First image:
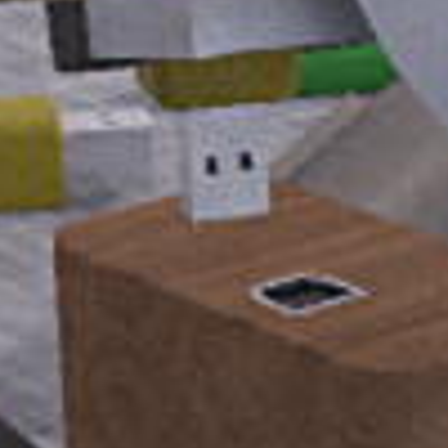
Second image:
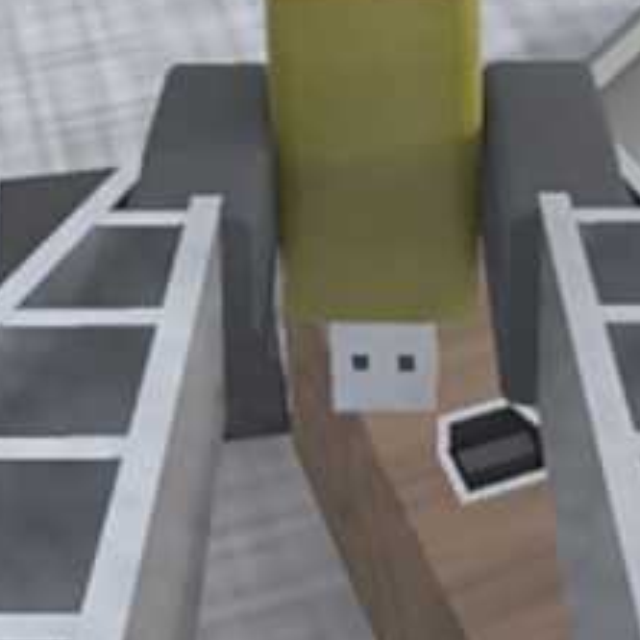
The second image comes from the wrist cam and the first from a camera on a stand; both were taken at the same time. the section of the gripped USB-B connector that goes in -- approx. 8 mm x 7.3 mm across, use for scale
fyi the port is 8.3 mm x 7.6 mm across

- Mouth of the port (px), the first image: (302, 293)
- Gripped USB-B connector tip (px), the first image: (221, 208)
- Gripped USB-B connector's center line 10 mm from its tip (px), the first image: (217, 110)
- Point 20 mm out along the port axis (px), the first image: (297, 101)
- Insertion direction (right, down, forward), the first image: [0.01, 0.84, 0.54]
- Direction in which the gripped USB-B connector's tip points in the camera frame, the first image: [0.01, 0.84, 0.54]
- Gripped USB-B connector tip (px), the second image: (386, 378)
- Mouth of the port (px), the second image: (496, 445)
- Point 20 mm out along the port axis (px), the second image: (499, 275)
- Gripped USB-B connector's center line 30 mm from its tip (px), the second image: (377, 89)
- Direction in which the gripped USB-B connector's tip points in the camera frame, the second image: [0.02, 0.81, 0.59]
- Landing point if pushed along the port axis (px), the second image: (389, 465)
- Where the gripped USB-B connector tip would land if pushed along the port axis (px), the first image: (225, 309)
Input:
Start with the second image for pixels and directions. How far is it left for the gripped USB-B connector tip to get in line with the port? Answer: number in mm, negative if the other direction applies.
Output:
-9.0
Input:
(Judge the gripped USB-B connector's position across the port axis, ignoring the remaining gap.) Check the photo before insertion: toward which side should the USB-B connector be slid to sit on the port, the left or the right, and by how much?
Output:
The right, 9.0 mm
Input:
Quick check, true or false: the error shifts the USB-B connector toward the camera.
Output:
True
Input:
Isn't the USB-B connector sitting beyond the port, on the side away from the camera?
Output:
No
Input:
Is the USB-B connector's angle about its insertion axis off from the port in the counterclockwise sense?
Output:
No.
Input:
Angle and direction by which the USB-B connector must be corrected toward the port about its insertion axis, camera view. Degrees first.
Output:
22° counterclockwise
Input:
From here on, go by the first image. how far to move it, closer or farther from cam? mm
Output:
farther, 4.5 mm
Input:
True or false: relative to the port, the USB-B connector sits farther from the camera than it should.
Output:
False
